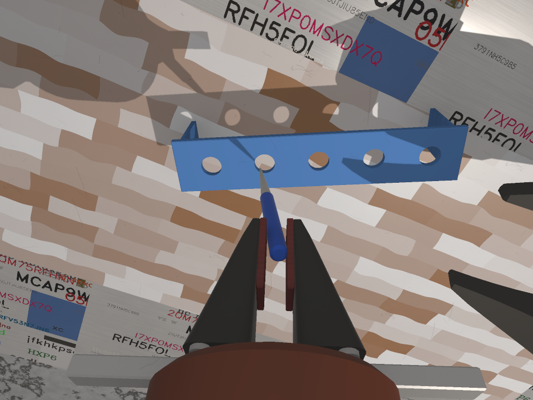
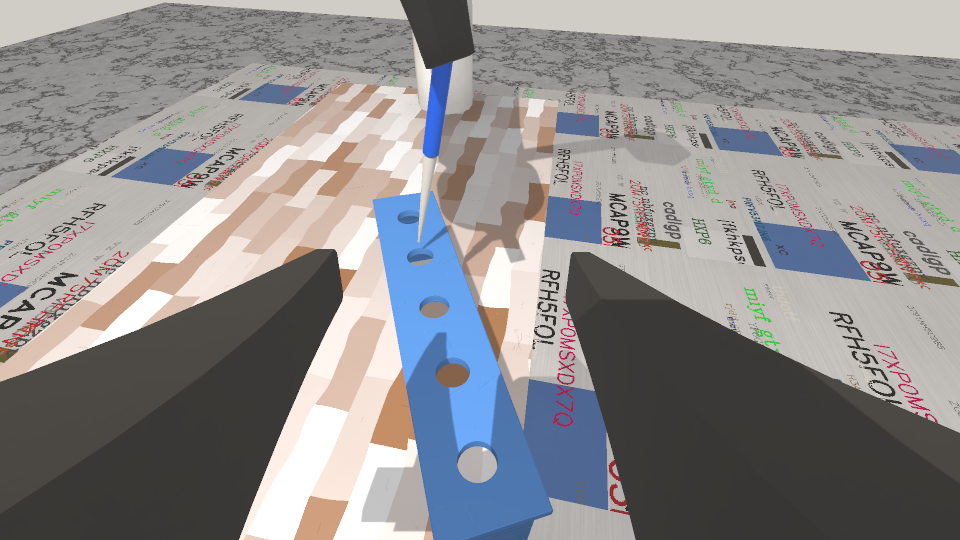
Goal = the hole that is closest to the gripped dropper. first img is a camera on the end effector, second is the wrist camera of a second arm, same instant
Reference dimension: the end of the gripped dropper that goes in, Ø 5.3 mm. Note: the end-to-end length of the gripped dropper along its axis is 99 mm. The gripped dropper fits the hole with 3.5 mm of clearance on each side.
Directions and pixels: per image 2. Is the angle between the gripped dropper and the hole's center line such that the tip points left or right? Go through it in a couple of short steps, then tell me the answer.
Tip at x=418, y=241
50 mm back along its center line: x=431, y=145
If it were straight, that would be at x=407, y=137
The difference has a component of 23.1 px right
At about 2.72 px/mm, that's 23.1 / 2.72 = 8.5 mm
Its rear end leans asin(8.5 / 50) = 10° that way, so its tip points left
Answer: Left

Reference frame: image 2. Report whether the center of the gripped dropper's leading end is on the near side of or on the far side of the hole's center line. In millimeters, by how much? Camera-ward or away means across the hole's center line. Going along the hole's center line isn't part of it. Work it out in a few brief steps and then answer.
Image 2: tip at x=418, y=241, hole at x=420, y=256
Image 1: tip at x=260, y=168, hole at x=264, y=163
Let g be the gap along the axis, d the offset away from image 2's camera, and s the offset to the right in image 2
s ≈ 0.0 mm
In image 2 it looks 6.7 mm out along the axis: 0.75 g + 0.66 d = 6.7
In image 1 it looks -2.2 mm across the axis (right is positive): -1.0 d - 0.05 s = -2.2
Solving: g = 7.0 mm, d = 2.2 mm
Answer: Far side, 2.2 mm

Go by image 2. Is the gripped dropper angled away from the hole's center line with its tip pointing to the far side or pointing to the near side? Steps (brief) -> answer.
If it were straight, the gripped dropper would be seen about 51° from end-on
It's seen about 45° from end-on
Its rear end leans 51 - 45 = 6° to the near side, so its tip points to the far side
Answer: Far side
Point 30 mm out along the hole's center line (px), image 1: x=262, y=188
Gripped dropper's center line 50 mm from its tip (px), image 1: x=267, y=200
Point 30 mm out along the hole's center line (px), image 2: x=414, y=202
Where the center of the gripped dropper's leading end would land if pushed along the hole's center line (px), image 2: x=420, y=253
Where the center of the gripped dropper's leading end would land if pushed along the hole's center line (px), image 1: x=261, y=163

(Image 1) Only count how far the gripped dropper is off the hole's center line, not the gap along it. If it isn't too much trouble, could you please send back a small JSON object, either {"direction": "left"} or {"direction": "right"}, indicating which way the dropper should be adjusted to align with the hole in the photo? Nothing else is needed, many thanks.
{"direction": "right"}
